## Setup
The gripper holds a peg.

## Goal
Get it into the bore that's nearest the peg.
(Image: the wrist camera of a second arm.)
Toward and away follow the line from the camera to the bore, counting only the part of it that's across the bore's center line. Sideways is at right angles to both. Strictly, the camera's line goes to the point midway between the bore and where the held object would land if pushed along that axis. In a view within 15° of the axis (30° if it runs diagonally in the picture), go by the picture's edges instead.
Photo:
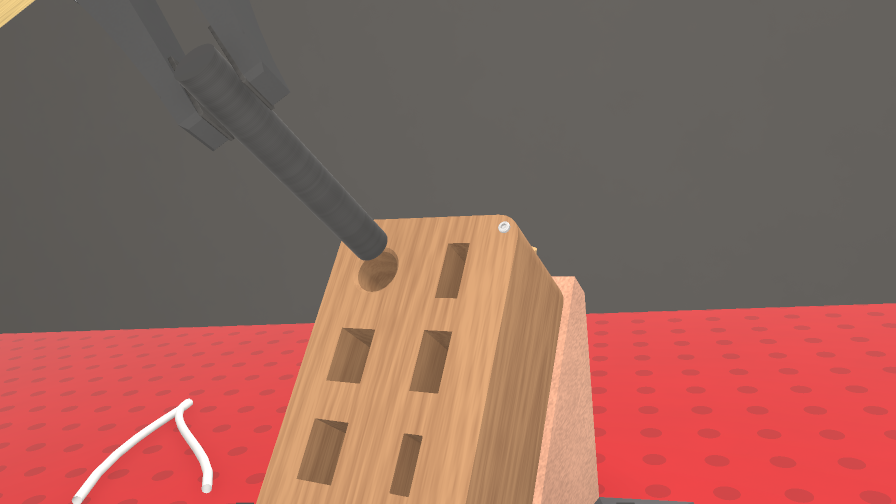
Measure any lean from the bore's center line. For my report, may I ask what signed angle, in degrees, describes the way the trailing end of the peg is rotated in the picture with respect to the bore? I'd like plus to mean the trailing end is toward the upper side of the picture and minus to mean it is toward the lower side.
+1.6°
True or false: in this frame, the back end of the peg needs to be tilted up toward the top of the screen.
False
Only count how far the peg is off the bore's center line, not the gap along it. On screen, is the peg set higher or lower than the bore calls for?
higher
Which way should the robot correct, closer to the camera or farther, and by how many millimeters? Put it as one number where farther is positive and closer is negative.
+1 mm
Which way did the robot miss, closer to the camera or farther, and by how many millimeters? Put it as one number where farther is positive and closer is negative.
-1 mm
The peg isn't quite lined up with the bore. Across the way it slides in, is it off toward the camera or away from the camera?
toward
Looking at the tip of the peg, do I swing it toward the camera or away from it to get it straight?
Away
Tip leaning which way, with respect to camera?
Toward the camera.
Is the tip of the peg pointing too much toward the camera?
Yes
